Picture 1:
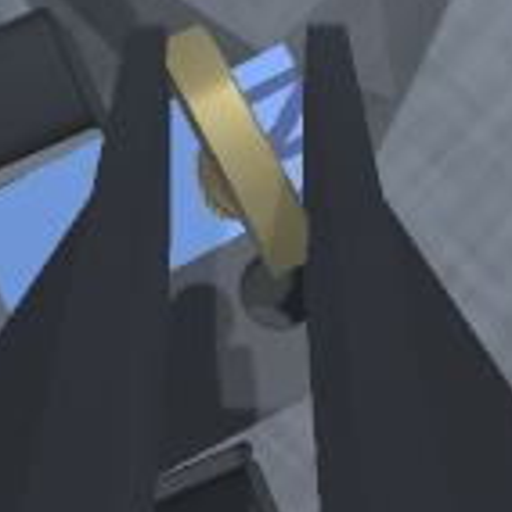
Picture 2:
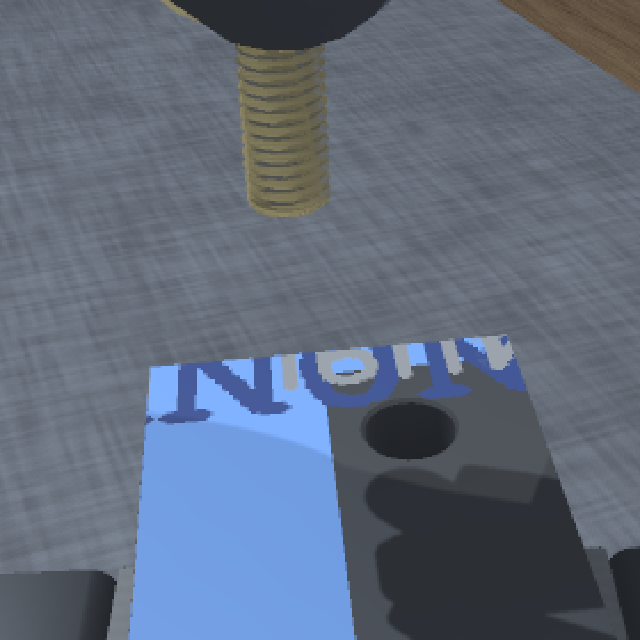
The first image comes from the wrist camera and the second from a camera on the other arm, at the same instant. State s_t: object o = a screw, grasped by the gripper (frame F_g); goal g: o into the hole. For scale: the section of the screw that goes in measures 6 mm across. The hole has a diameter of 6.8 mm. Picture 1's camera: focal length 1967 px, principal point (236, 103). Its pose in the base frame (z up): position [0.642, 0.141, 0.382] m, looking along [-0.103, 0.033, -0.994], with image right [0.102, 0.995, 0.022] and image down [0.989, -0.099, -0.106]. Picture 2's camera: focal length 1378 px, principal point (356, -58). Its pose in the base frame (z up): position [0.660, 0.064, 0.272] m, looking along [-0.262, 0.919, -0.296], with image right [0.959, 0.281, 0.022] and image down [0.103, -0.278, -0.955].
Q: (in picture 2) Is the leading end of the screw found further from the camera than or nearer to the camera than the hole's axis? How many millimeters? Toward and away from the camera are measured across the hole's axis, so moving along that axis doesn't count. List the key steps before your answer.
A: Leading end at (288, 198), hole at (409, 427)
Gap along the axis ≈ 19.6 mm
Pushed straight in, it lands at (303, 438)
Its miss has a component of 5.6 px nearer to the camera
Scale that way ≈ 8.61 px/mm
Offset = 5.6 / 8.61 = 0.7 mm
So: 0.7 mm nearer
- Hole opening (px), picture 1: (280, 289)
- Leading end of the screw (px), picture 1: (237, 184)
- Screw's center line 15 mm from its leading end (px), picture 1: (236, 159)
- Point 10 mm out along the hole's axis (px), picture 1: (282, 280)
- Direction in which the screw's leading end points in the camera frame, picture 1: [0.00, 0.16, 0.99]
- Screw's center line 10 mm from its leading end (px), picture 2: (280, 64)
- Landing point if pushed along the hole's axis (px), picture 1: (237, 211)
